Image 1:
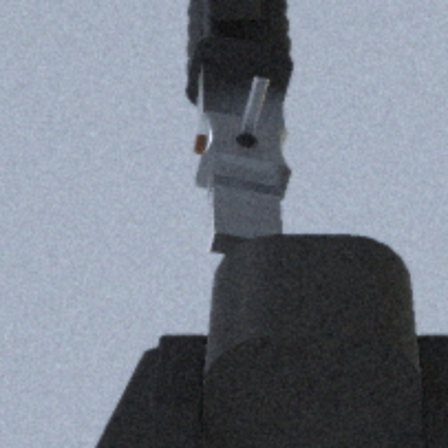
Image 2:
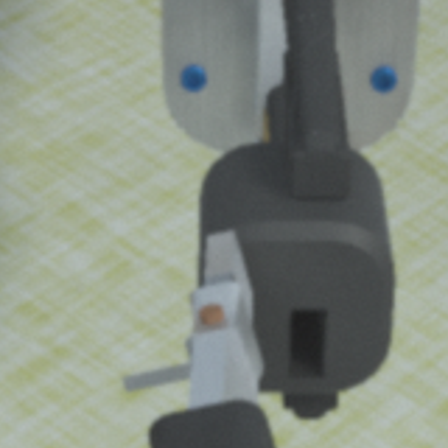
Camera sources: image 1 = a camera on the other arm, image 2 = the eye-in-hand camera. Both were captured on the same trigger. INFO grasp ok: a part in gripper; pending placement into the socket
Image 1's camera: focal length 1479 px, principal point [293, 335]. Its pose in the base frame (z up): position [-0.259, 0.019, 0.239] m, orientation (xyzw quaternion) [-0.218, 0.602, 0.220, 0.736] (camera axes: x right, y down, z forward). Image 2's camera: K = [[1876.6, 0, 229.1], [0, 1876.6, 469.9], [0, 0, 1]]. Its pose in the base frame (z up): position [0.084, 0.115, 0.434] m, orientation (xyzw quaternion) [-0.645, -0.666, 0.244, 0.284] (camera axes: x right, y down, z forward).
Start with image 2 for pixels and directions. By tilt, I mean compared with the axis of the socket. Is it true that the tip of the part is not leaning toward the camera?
Yes
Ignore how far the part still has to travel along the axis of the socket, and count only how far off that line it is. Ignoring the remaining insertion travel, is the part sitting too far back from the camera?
No.
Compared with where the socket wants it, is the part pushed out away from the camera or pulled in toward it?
Pulled in
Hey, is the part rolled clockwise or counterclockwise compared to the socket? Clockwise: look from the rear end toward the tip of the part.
counterclockwise
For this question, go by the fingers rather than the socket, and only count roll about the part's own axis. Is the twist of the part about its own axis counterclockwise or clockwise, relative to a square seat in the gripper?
counterclockwise
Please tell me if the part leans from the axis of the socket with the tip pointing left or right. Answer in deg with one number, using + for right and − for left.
2
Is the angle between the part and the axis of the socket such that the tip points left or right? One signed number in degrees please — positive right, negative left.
2
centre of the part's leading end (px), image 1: [245, 248]
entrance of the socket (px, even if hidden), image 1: [342, 318]
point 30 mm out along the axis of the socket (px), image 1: [338, 203]
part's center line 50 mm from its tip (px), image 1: [239, 69]
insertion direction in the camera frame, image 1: [-0.01, 0.59, -0.81]
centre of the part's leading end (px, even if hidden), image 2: [230, 264]
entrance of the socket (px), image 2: [307, 344]
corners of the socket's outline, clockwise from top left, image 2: [290, 309], [327, 309], [324, 378], [288, 378]
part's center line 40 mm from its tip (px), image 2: [221, 432]
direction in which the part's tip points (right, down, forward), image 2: [0.02, -0.55, 0.84]
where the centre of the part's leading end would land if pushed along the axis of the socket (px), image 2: [230, 258]
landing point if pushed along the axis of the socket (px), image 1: [245, 254]
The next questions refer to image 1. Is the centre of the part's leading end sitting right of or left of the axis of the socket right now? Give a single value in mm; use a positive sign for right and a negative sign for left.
-13
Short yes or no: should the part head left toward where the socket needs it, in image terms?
No
